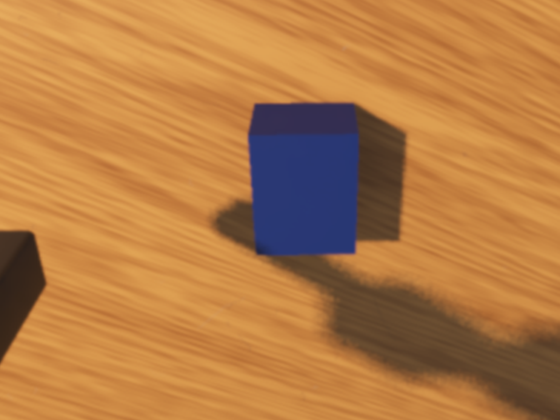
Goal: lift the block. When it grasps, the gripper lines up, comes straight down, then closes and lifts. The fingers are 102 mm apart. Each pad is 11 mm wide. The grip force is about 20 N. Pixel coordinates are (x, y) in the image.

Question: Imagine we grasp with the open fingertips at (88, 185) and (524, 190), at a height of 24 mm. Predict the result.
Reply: The fingers miss it, and close on air.
